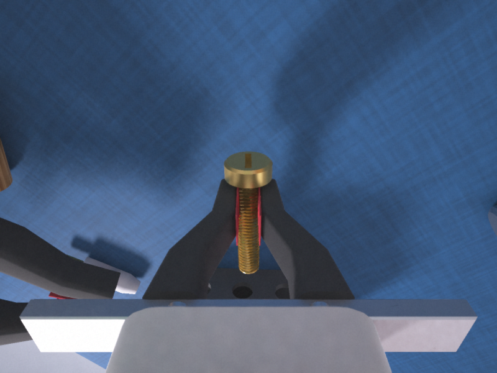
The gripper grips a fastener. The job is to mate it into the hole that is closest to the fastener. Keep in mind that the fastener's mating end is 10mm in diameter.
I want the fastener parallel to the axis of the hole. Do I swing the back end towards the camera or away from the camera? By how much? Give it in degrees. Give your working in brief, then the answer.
If it were straight, the fastener would be seen about 44° from end-on
It's seen about 46° from end-on
Its back end leans 46 - 44 = 2° away from the camera, so its tip points towards the camera
Answer: Towards, 2°

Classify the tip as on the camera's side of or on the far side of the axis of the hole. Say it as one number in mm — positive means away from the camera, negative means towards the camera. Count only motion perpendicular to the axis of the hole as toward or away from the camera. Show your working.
Tip at x=248, y=266, hole at x=242, y=290
Gap along the axis ≈ 23.0 mm
Pushed straight in, it lands at x=248, y=298
Its miss has a component of 8.9 px towards the camera
Scale that way ≈ 1.56 px/mm
Offset = 8.9 / 1.56 = 5.7 mm
Answer: -5.7
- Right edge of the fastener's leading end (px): x=258, y=266
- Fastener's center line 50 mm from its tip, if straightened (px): x=248, y=175
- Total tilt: 2°
